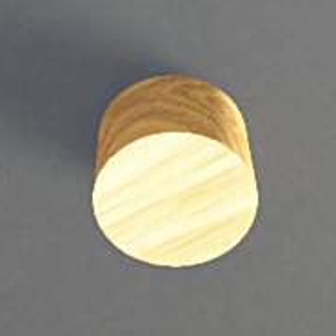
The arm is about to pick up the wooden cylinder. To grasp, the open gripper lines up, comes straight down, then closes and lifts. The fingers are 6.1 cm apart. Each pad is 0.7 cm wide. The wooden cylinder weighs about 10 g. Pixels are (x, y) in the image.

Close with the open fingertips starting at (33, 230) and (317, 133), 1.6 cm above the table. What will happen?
It's held firmly, and lifts cleanly.
